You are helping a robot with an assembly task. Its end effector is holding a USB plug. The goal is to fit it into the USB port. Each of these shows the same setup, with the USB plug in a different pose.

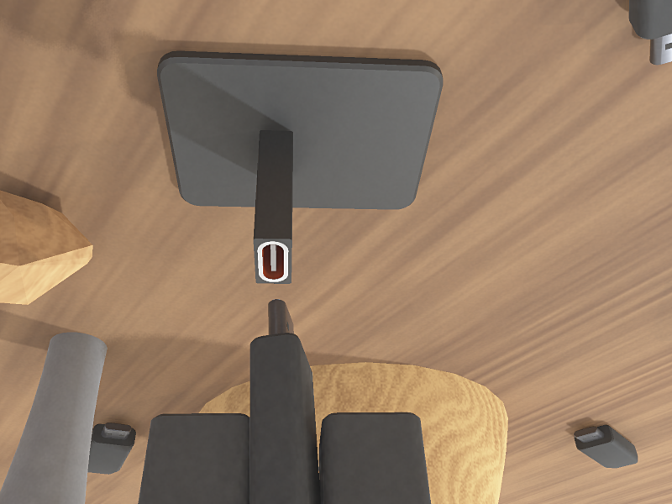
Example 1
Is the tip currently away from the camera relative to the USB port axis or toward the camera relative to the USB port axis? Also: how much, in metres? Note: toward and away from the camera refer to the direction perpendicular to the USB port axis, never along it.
Away, 0.001 m
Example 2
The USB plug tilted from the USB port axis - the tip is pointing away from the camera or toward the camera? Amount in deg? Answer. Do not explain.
0°
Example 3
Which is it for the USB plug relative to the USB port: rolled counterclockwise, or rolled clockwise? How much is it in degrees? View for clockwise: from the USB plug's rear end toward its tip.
Counterclockwise, 12°
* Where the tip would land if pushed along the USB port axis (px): [282, 264]

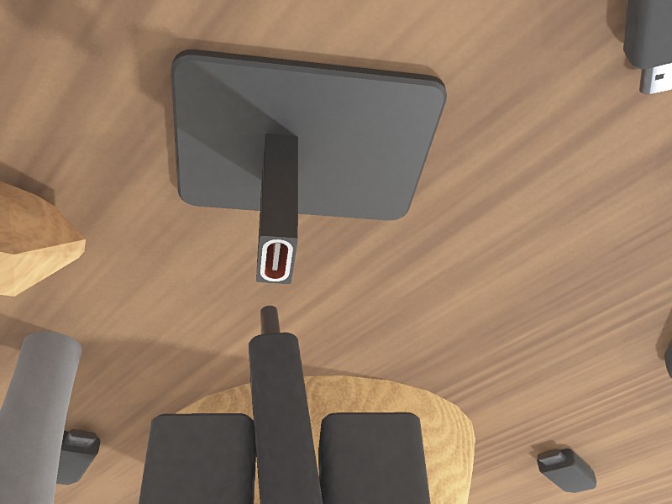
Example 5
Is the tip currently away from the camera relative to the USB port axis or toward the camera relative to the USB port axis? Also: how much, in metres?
Away, 0.002 m
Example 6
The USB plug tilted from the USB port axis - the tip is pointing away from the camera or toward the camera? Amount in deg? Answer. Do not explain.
Away, 7°
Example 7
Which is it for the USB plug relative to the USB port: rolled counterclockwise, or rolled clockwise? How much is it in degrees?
Counterclockwise, 4°
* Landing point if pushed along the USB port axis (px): [270, 270]

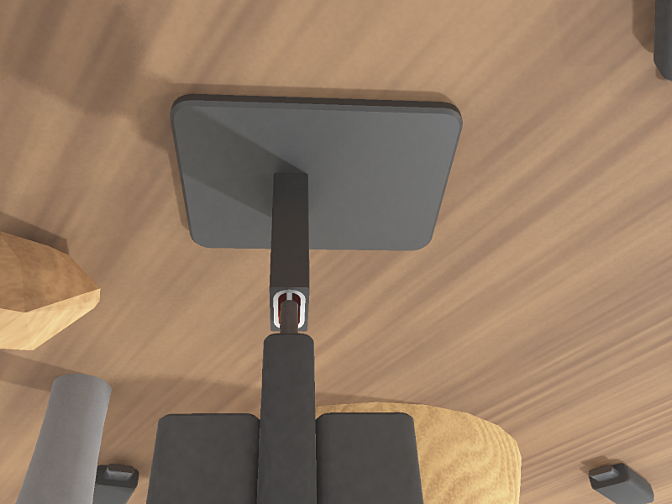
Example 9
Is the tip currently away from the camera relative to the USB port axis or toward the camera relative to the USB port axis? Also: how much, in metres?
0.000 m
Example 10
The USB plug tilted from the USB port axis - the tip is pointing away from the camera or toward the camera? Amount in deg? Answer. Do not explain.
0°
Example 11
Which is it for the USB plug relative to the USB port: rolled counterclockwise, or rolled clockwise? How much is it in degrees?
0°
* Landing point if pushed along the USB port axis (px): [289, 310]

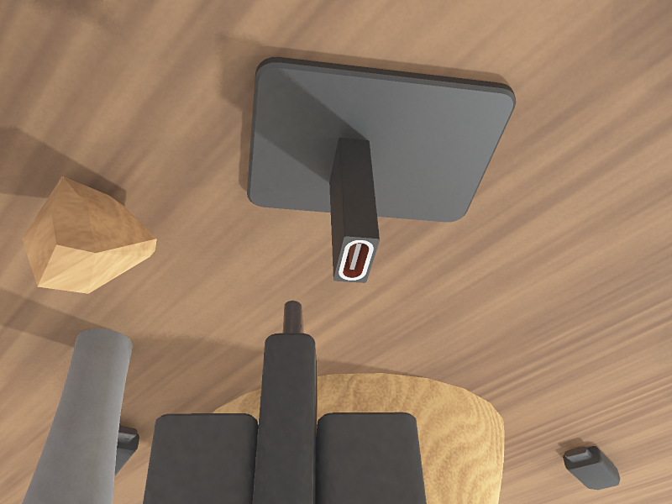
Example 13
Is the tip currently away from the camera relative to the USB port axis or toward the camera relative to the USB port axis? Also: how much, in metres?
Toward, 0.002 m
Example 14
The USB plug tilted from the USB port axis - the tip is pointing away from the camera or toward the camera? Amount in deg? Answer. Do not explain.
Away, 1°
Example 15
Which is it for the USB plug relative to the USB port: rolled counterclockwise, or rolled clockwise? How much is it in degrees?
Counterclockwise, 10°
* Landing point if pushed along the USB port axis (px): [294, 253]

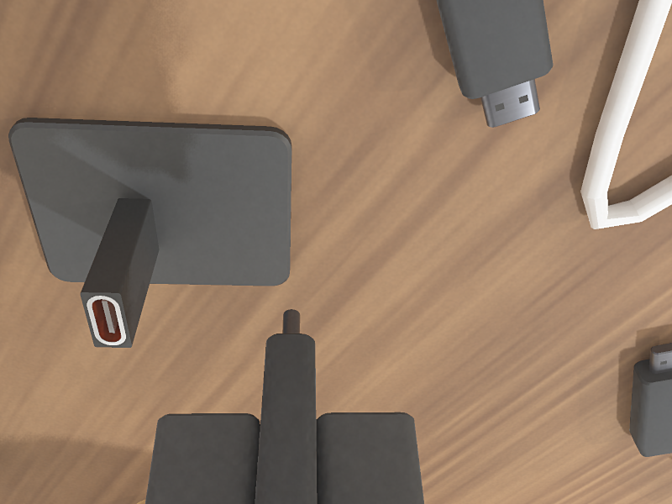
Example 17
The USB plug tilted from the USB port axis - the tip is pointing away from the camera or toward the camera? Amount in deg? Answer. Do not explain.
0°
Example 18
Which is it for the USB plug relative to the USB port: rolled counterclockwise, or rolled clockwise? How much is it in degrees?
0°
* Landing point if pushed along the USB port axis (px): [291, 327]

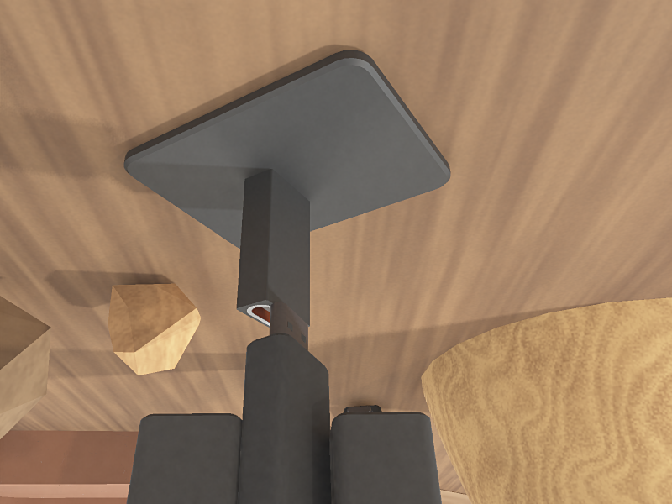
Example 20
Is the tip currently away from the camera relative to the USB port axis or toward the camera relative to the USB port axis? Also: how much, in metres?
Toward, 0.003 m
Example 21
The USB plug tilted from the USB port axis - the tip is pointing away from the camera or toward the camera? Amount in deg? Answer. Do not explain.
Away, 10°
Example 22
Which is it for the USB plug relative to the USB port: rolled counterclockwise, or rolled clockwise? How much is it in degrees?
Clockwise, 3°
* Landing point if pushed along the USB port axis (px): [289, 310]

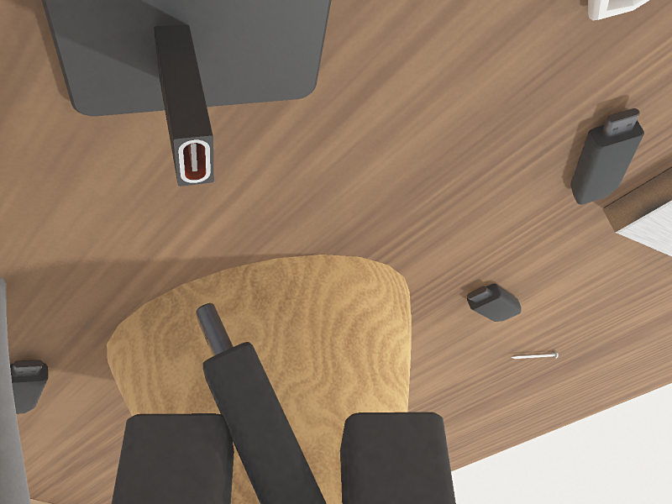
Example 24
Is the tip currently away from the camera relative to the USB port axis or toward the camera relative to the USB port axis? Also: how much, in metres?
Away, 0.001 m
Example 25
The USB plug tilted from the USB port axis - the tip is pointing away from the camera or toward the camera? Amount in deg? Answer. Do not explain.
Toward, 11°
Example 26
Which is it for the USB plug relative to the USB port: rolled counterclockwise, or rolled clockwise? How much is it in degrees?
Counterclockwise, 4°
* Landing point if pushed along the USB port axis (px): [179, 167]

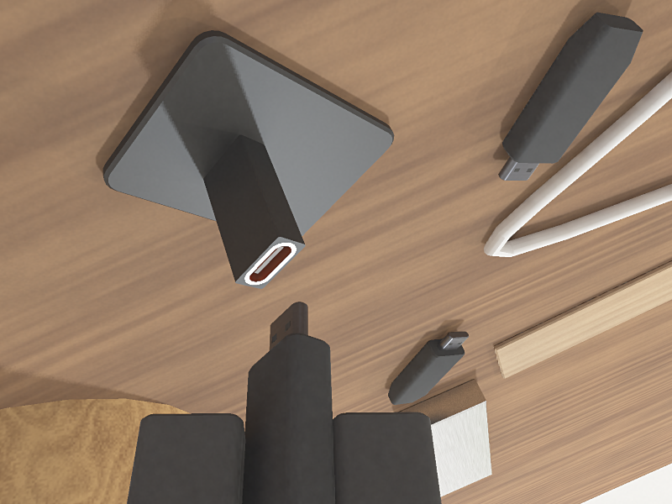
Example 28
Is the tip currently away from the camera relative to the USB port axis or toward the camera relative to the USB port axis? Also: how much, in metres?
0.000 m
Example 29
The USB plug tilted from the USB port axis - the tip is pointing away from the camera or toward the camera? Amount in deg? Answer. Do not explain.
Away, 5°
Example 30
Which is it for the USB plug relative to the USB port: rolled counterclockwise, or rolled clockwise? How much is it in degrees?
Counterclockwise, 8°
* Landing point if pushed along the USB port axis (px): [270, 264]
